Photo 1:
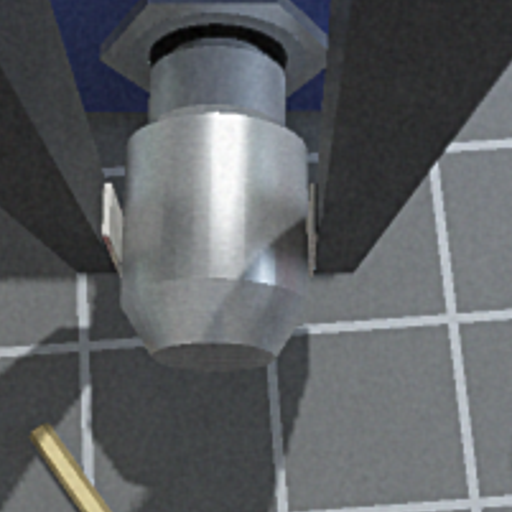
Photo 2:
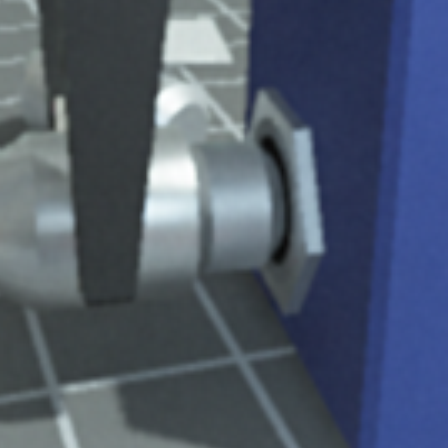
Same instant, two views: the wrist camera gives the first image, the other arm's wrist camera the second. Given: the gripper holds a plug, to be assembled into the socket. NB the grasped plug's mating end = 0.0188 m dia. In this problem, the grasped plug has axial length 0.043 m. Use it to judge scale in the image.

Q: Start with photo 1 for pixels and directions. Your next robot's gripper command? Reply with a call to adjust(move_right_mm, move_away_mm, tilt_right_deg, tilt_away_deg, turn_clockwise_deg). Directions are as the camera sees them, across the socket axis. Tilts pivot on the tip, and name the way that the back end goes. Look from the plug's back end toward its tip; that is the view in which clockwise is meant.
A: adjust(0.0, -0.3, 0, 0, 0)
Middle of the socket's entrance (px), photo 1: (218, 59)
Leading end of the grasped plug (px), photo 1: (218, 61)
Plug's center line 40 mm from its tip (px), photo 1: (214, 337)
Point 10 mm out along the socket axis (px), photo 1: (217, 124)
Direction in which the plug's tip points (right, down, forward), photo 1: [0.00, -0.97, 0.26]
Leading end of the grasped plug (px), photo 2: (270, 201)
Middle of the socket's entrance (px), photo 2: (272, 199)
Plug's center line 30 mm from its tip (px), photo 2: (70, 218)
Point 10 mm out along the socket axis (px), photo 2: (207, 205)
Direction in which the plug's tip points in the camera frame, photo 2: [0.97, -0.04, 0.25]
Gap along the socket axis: 0.2 mm
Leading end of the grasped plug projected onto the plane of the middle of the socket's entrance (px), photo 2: (272, 201)
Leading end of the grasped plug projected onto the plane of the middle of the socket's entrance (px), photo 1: (218, 60)
